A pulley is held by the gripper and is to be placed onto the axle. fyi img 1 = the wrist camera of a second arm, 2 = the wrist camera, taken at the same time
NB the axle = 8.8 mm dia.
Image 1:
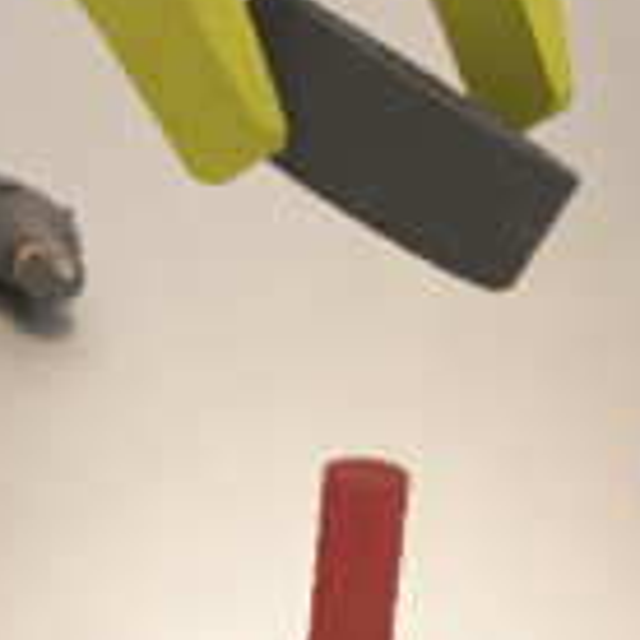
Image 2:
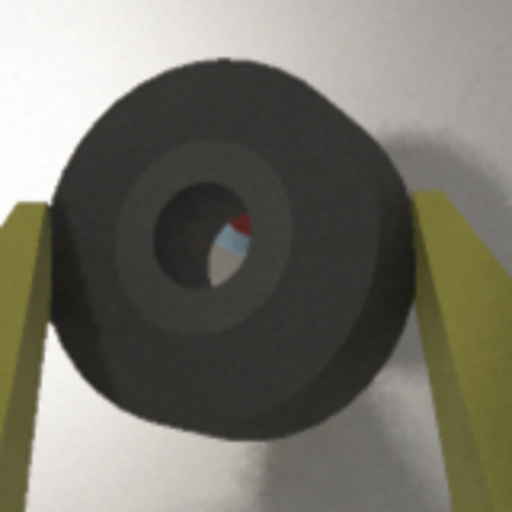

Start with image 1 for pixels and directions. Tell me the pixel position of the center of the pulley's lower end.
(349, 193)
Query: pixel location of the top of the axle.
(366, 472)
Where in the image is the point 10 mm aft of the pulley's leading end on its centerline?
(404, 106)
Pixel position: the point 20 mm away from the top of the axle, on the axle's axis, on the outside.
(385, 279)
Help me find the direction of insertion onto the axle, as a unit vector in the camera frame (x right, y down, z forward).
[-0.10, 0.94, 0.33]
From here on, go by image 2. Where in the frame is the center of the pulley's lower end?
(254, 262)
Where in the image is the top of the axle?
(254, 201)
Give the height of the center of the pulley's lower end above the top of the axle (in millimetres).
27
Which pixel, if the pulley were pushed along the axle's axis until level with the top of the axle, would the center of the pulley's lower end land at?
(250, 254)
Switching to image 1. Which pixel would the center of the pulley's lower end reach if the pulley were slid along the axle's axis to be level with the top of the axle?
(326, 451)
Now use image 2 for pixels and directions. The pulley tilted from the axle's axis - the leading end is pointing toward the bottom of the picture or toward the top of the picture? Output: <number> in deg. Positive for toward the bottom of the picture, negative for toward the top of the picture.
13.1
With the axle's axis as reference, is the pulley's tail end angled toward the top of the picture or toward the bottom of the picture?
up
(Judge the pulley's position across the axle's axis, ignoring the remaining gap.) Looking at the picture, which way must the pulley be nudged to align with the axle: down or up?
Up
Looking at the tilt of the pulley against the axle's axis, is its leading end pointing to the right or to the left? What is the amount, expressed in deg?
24.0° right
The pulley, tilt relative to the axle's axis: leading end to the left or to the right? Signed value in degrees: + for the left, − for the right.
-24.0
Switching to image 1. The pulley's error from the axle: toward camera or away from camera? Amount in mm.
Away from camera, 5 mm.
